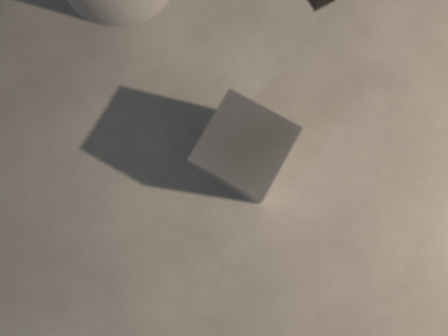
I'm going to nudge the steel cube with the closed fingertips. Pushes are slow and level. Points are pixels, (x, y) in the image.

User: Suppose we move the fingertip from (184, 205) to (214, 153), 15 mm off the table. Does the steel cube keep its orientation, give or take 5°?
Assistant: No.
